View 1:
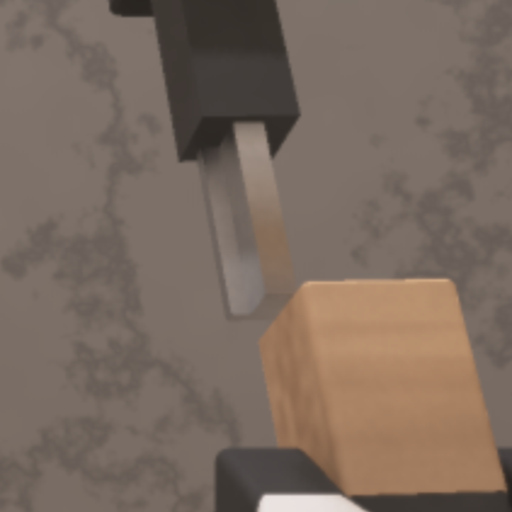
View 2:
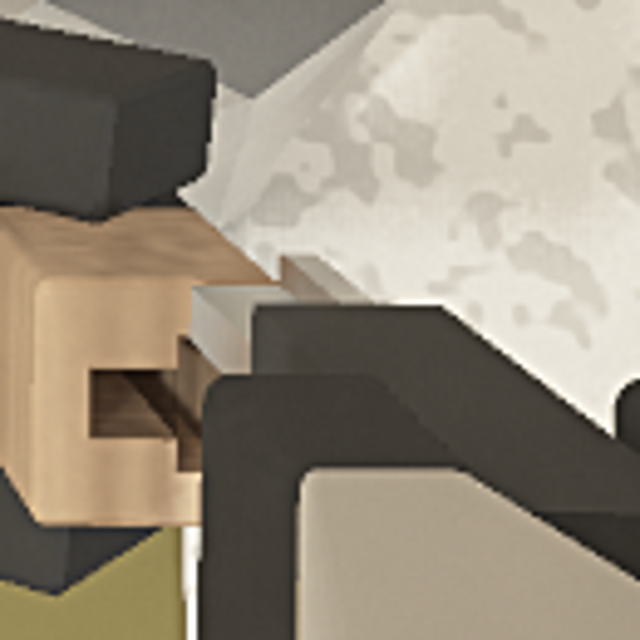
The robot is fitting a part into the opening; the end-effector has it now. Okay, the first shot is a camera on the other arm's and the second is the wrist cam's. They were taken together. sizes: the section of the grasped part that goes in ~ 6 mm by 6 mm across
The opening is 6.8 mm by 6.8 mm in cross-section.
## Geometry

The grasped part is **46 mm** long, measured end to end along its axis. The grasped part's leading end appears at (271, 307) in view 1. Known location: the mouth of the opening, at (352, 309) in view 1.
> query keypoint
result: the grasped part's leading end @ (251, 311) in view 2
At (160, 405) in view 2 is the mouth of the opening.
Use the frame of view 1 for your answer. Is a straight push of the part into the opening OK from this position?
Not yet. Shift the part 6.3 mm right and 1.6 mm to the near side. Then slide it straight in.
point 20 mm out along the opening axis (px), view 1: (305, 96)
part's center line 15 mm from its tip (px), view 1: (240, 149)
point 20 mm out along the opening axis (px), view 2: (265, 529)
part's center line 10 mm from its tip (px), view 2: (306, 364)
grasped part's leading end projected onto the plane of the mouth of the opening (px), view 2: (240, 302)
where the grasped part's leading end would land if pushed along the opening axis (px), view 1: (275, 329)
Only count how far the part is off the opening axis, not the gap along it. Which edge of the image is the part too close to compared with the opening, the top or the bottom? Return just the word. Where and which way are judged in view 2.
top
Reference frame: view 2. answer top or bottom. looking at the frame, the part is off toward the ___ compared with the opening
top
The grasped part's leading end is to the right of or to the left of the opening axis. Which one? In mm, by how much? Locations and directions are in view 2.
right, 3.9 mm
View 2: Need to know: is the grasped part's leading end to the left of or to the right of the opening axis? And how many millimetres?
right, 3.9 mm
